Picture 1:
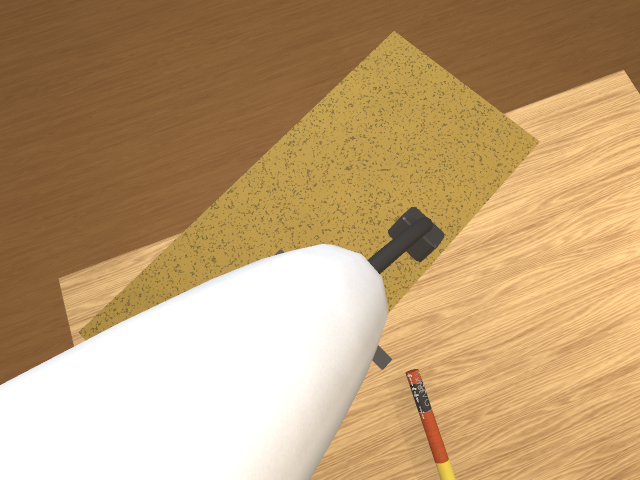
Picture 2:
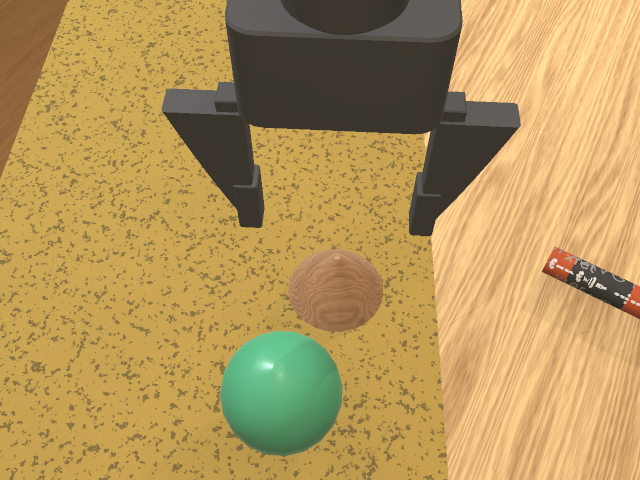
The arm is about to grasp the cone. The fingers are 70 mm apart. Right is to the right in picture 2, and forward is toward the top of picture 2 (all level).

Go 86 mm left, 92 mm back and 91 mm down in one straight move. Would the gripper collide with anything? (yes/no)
yes
